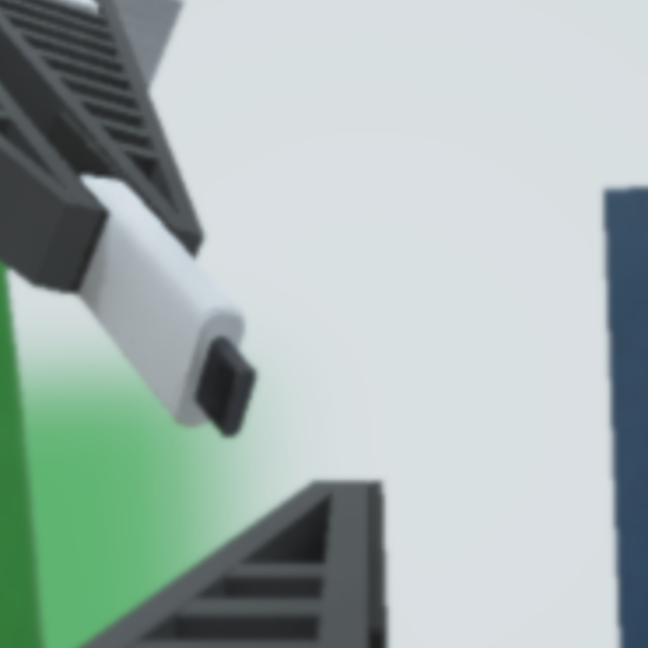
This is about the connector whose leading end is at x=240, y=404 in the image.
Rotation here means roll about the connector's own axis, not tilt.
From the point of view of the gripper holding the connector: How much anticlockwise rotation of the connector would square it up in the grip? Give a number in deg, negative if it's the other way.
8.3
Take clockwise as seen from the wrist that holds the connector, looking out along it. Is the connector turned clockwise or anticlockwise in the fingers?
Clockwise
